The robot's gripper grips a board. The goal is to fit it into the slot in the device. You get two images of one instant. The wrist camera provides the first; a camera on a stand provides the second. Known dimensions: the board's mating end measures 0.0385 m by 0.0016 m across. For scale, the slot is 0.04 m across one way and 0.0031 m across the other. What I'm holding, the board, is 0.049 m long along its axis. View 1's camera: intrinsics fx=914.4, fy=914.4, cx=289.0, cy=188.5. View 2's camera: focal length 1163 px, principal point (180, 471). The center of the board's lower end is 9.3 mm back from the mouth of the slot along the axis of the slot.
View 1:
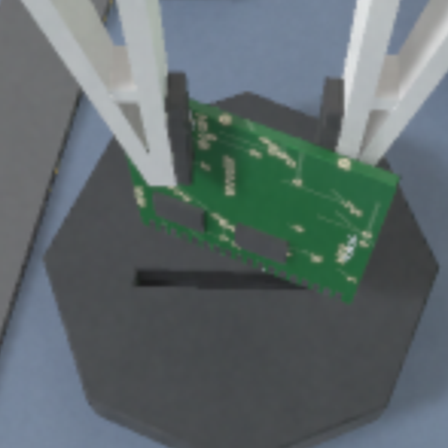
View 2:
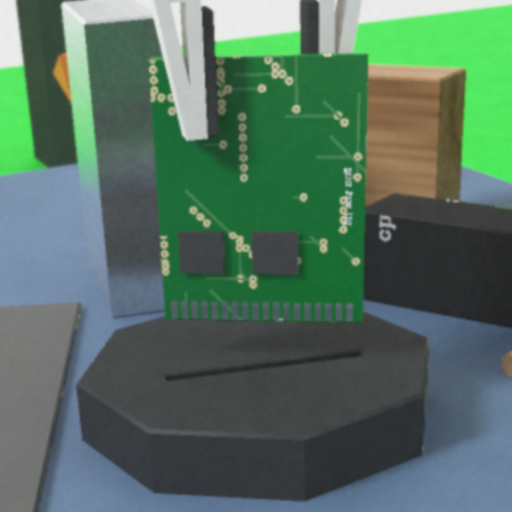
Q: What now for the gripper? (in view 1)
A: Twist the board 21 deg counterclockwise, as seen from its top. Then slide it straight in.

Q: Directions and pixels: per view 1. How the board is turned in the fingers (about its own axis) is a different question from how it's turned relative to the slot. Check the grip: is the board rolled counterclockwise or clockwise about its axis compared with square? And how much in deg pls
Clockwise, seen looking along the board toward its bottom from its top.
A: 21 deg clockwise

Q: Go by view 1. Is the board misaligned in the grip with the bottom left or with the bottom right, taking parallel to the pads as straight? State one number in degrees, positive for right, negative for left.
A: 0
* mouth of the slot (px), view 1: (246, 279)
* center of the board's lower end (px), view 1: (247, 260)
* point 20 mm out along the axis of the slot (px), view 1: (247, 239)
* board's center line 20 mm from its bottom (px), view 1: (248, 216)
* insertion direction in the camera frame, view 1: [-0.05, 0.42, 0.91]
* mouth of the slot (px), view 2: (264, 364)
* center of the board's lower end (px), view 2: (262, 320)
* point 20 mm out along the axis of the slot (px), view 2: (261, 267)
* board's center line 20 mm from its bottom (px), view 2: (260, 219)
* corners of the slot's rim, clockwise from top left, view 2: (163, 374), (359, 349), (363, 355), (166, 380)
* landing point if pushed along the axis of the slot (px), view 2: (264, 364)
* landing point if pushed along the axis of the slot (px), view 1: (247, 278)

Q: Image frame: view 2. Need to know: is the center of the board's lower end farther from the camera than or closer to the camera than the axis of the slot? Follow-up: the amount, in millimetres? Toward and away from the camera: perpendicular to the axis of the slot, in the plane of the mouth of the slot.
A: 0 mm
